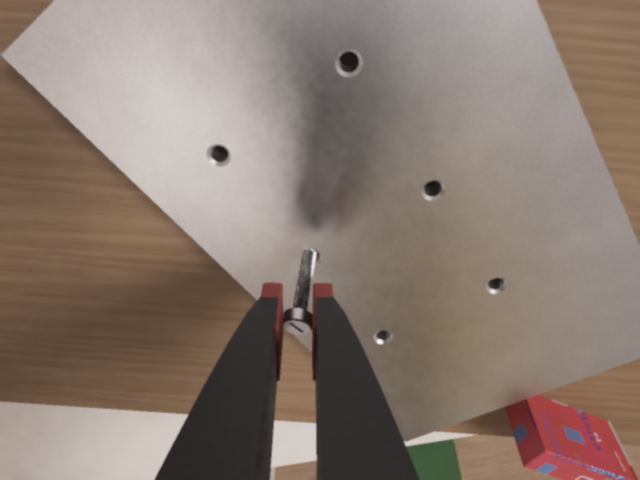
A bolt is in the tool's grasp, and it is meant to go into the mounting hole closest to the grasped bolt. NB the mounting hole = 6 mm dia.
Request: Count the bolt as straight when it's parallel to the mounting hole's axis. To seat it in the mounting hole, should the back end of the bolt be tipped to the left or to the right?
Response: right
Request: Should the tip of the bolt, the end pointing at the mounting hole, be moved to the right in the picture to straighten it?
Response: No
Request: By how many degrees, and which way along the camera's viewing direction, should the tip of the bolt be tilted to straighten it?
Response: 16° away from the camera
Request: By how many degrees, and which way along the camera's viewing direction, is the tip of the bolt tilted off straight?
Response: 16° toward the camera
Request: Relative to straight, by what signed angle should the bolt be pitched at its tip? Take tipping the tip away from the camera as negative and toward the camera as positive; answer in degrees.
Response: -16°
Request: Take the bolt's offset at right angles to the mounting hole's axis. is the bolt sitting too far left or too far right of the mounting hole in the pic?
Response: too far left
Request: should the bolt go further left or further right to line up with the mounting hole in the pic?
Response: further right
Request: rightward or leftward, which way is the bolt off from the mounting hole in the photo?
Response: leftward
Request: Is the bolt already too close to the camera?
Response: Yes
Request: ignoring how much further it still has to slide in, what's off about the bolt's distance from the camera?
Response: it's too close
